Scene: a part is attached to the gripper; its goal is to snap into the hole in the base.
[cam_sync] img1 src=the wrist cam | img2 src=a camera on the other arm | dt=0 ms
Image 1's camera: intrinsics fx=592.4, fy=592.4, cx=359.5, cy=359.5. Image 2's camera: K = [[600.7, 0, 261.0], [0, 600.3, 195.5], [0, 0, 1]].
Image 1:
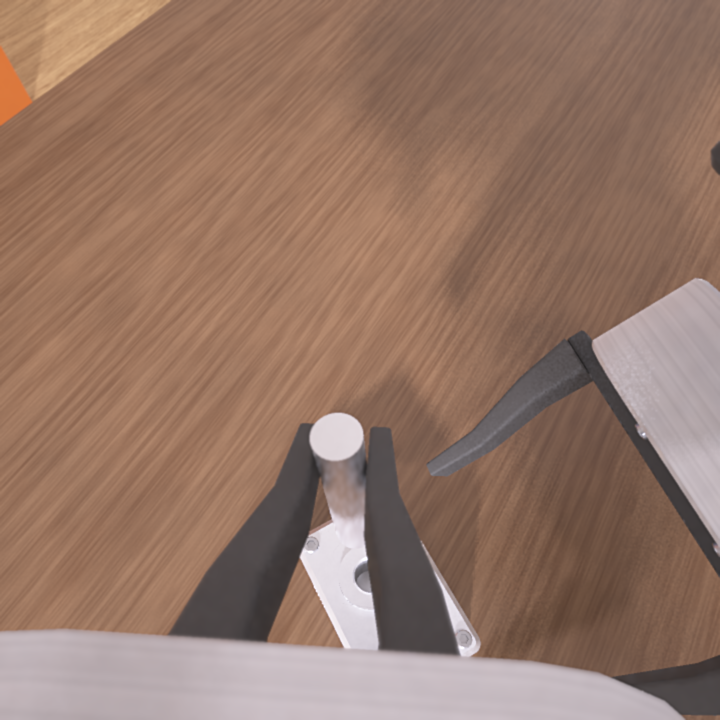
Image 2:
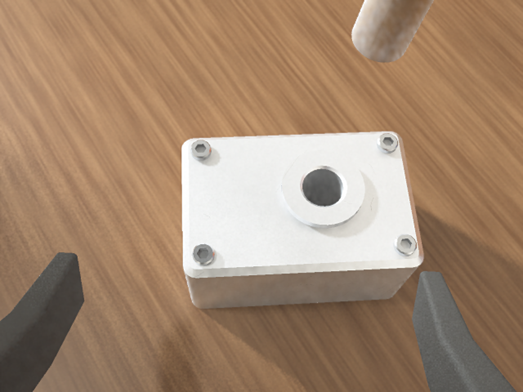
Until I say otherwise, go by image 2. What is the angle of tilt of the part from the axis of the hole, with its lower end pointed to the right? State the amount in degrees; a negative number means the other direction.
-6

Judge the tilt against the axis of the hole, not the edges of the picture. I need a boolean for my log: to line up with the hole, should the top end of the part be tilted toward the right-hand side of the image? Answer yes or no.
no

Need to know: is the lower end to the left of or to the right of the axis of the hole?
Right

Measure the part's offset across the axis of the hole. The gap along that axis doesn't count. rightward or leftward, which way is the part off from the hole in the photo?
rightward

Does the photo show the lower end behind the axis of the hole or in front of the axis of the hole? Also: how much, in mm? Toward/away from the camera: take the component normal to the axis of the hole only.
Behind, 3.7 mm

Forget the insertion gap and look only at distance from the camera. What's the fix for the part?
Move it toward the camera.
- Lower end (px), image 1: [355, 529]
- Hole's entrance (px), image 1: [370, 575]
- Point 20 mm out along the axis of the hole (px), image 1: [370, 564]
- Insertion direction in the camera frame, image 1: [0.02, 0.50, 0.86]
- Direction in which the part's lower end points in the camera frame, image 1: [0.07, 0.58, 0.81]
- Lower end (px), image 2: [379, 39]
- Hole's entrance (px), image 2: [323, 186]
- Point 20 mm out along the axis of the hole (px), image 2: [333, 150]
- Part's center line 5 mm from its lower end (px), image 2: [387, 21]
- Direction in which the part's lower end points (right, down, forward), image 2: [-0.14, 0.42, 0.89]
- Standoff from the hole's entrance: 58.4 mm
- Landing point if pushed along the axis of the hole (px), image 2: [334, 177]
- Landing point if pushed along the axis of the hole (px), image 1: [359, 570]

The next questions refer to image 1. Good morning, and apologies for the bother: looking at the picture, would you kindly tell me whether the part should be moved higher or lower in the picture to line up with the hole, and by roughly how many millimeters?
Lower, by 1.7 mm

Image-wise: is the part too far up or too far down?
Too far up

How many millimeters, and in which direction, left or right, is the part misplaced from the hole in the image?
4.0 mm, left
